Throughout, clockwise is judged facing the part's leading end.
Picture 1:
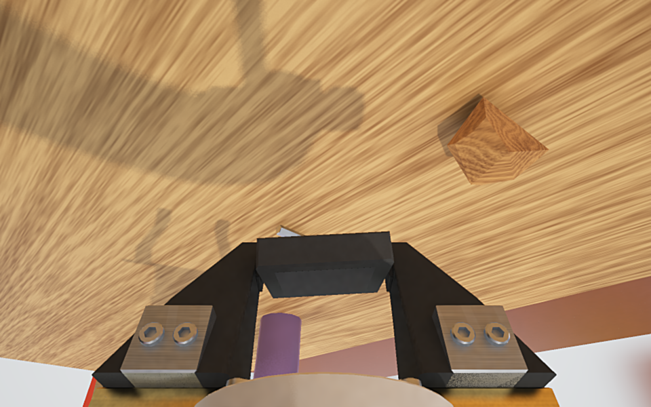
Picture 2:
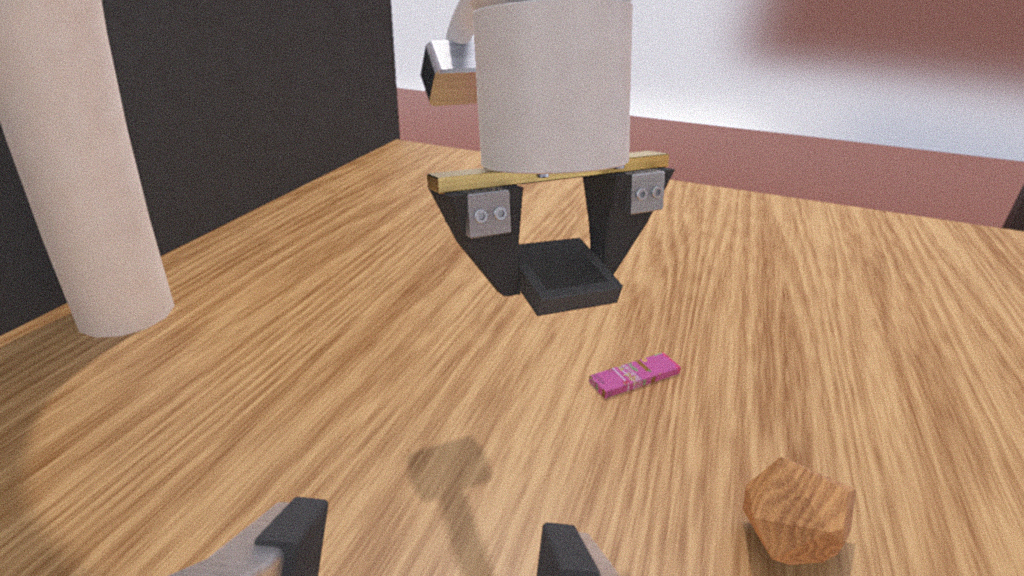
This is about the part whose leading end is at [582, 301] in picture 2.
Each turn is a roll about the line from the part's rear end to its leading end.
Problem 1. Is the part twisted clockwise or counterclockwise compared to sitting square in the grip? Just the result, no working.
Clockwise
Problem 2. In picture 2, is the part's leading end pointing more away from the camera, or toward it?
Toward
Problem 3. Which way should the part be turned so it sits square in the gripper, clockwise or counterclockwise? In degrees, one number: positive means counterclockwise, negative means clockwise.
3
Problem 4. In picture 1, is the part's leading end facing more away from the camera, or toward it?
Away
